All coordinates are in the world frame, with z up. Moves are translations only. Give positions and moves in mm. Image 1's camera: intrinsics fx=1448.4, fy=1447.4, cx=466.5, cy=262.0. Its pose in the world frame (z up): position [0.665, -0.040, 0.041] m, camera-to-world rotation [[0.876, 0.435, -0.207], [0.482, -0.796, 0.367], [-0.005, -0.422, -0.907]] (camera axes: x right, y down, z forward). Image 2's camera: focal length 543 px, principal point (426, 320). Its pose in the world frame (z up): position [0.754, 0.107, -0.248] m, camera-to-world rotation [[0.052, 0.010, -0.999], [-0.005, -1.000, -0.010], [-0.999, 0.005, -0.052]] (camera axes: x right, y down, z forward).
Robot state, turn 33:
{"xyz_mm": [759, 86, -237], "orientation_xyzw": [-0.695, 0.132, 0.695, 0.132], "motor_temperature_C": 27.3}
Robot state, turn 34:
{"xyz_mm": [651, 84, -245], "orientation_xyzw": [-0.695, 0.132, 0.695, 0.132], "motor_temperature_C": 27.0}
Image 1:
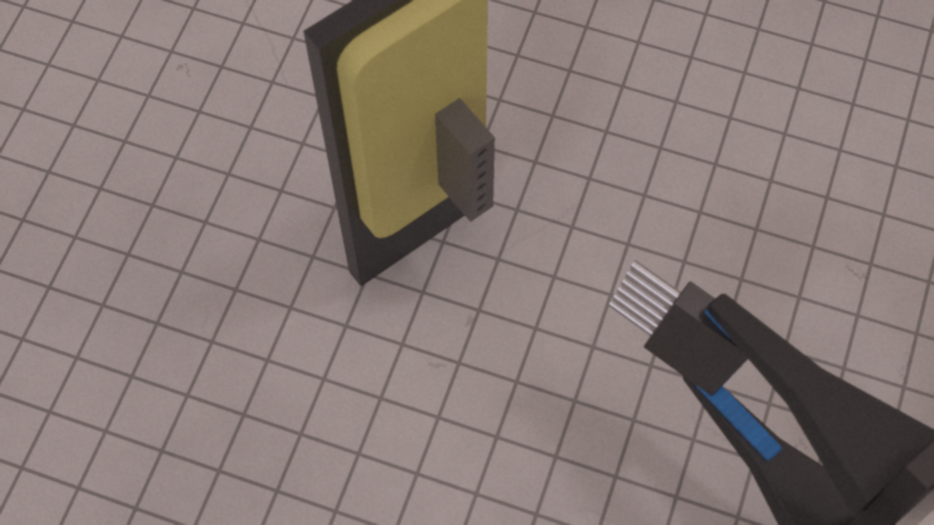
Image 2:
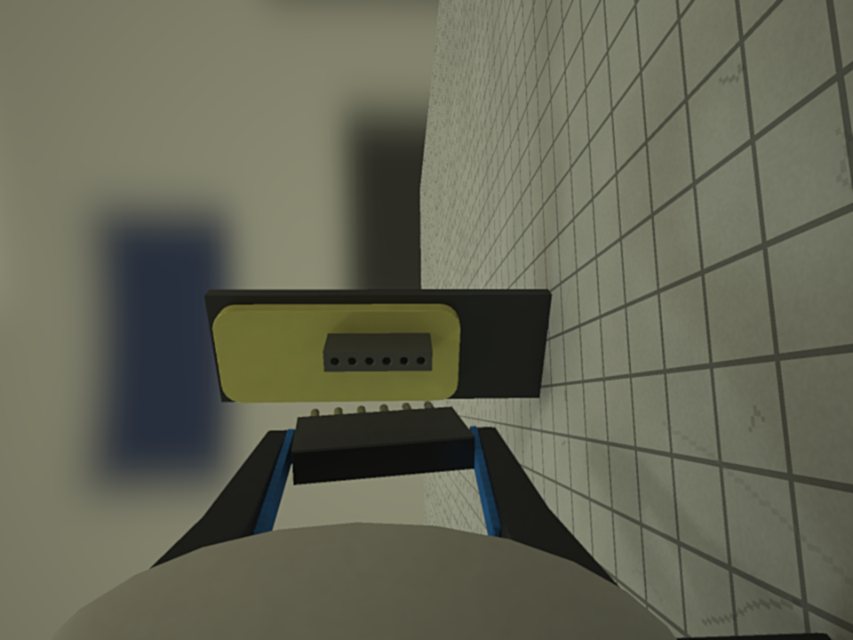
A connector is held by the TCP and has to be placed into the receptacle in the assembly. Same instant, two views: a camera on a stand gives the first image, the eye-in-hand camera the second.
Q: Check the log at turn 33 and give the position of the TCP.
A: [759, 86, -237]

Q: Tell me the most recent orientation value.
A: [-0.695, 0.132, 0.695, 0.132]

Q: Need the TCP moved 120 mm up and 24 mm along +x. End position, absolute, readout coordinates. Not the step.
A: [675, 84, -125]

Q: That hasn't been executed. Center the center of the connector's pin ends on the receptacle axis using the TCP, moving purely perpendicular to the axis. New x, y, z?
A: [648, 76, -245]
